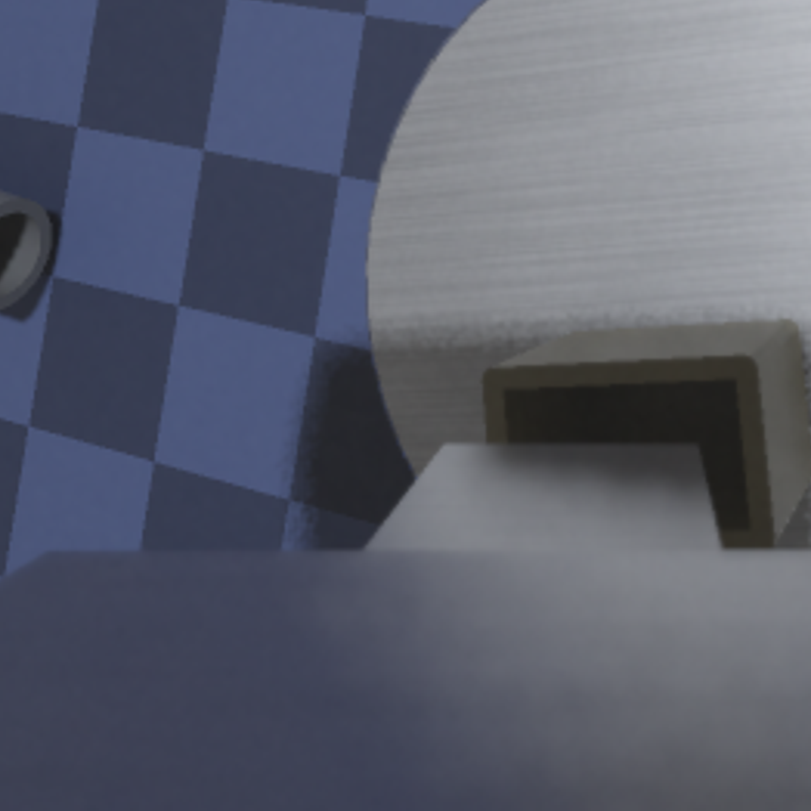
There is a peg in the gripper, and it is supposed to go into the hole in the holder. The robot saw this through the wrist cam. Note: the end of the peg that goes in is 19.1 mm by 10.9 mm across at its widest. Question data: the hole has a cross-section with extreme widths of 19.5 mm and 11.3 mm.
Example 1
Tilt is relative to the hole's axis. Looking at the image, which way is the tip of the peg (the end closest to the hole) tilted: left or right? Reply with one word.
left
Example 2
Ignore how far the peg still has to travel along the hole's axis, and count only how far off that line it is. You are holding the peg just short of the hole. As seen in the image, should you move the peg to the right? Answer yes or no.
Yes
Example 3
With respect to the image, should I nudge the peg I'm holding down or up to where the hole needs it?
up
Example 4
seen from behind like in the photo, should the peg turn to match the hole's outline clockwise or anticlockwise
anticlockwise
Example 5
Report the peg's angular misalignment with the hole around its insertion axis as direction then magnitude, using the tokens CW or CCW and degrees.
CW 5.3
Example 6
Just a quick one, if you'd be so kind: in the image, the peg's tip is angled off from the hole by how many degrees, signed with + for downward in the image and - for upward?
+1.7°
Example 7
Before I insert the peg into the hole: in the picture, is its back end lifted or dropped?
Lifted
